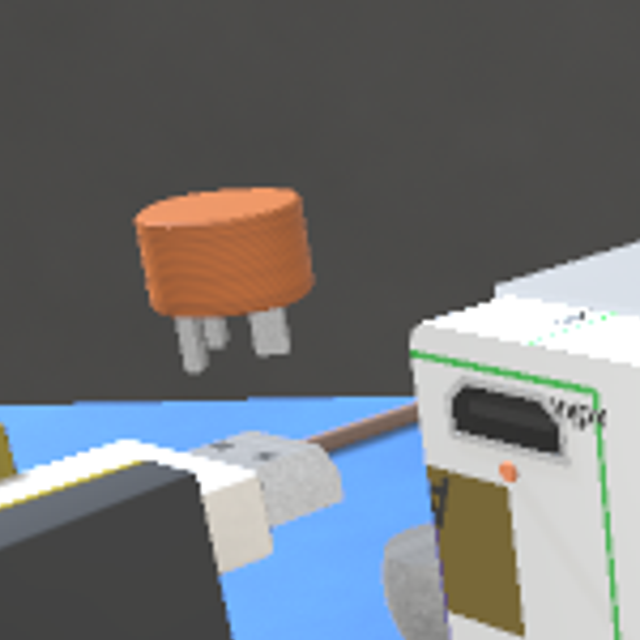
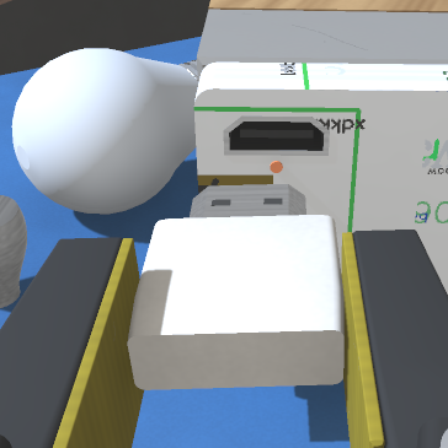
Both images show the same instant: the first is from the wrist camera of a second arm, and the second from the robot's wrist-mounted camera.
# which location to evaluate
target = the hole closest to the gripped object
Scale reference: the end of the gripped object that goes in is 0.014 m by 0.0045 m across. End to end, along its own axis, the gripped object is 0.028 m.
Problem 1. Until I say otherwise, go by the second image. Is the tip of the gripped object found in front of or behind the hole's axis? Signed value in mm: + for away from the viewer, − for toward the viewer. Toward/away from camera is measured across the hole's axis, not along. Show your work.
The second image: tip at (249, 199), hole at (276, 136)
The first image: tip at (291, 461), hole at (504, 418)
Let g be the gap along the axis, d the offset away from the second image's camera, and s the offset to the right in the second image
s ≈ -3.6 mm
In the second image it looks 7.8 mm out along the axis: 0.44 g + 0.9 d + 0.03 s = 7.8
In the first image it looks 18.1 mm out along the axis: 0.78 g + 0.25 d - 0.58 s = 18.1
Solving: g = 21.0 mm, d = -1.5 mm
Answer: -1.5
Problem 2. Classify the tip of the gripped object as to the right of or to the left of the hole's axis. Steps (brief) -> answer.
Tip at (249, 199), hole at (276, 136)
Gap along the axis ≈ 21.1 mm
Pushed straight in, it lands at (252, 126)
Its miss has a component of 24.0 px to the left
Scale that way ≈ 6.6 px/mm
Offset = 24.0 / 6.6 = 3.6 mm
Answer: Left
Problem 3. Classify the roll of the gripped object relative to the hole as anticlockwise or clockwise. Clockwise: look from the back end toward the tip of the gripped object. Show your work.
Across its tip, its midline runs from (193, 200) to (305, 197)
Matched to the hole, that would run from (193, 198) to (305, 199)
So it's rolled about 2° anticlockwise
Answer: Anticlockwise
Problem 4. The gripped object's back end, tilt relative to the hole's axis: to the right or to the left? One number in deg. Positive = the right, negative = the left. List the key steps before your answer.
Tip at (249, 199)
20 mm back along its center line: (241, 302)
If it were straight, that would be at (245, 302)
The difference has a component of 3.1 px to the left
At about 9.94 px/mm, that's 3.1 / 9.94 = 0.3 mm
Its back end leans asin(0.3 / 20) = 1° that way, so its tip points to the right
Answer: -1
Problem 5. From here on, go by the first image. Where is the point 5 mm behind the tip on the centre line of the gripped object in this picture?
(241, 479)
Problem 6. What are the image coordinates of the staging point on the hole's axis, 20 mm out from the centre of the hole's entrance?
(331, 483)
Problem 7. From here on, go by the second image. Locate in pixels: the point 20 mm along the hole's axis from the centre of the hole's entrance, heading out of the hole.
(278, 205)
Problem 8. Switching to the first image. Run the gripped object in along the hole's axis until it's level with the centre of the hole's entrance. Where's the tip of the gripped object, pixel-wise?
(475, 395)
